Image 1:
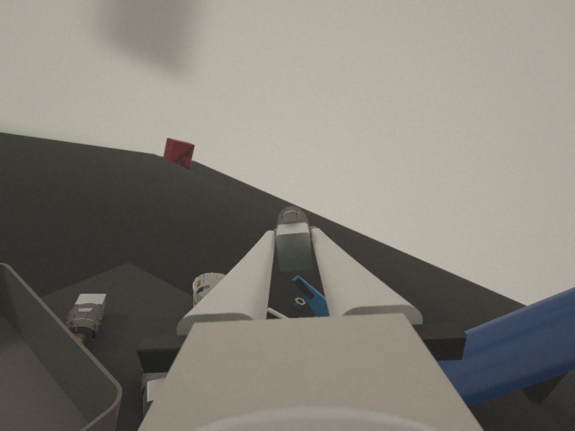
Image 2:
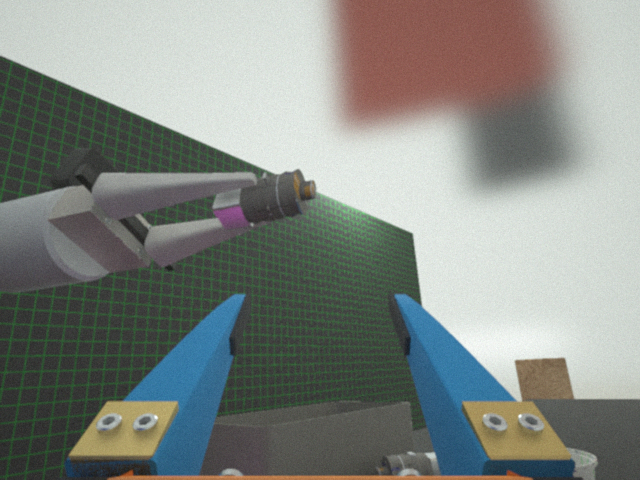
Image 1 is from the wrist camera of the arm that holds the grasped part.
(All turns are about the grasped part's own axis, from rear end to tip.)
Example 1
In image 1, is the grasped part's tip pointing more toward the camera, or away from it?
Away
